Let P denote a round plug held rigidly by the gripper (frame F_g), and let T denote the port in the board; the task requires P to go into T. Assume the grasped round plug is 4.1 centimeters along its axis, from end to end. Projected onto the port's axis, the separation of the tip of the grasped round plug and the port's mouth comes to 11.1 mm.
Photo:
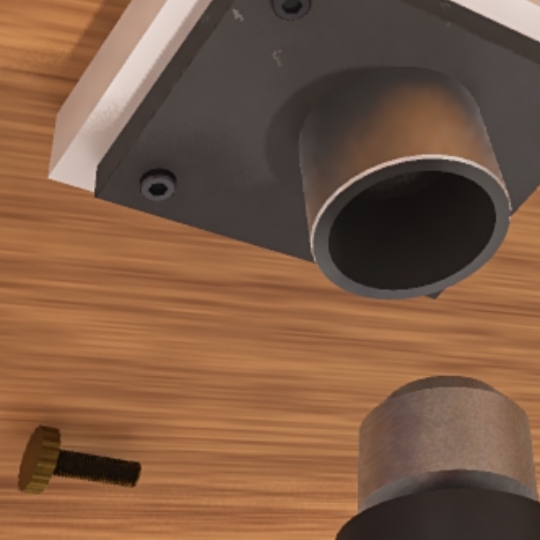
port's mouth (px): (413, 232)
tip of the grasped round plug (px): (442, 406)
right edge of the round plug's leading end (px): (501, 400)
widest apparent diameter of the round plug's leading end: 117 px
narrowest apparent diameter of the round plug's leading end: 60 px
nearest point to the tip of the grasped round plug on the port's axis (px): (432, 315)
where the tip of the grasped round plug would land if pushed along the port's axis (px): (423, 322)
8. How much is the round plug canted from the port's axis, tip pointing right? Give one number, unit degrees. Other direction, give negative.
+9
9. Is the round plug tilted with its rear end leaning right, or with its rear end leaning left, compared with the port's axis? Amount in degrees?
left, 9 deg
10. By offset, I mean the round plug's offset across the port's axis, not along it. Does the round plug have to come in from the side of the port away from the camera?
Yes
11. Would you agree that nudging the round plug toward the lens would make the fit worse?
No
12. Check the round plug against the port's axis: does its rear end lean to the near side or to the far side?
far side
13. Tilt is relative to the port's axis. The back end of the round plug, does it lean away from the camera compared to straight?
Yes
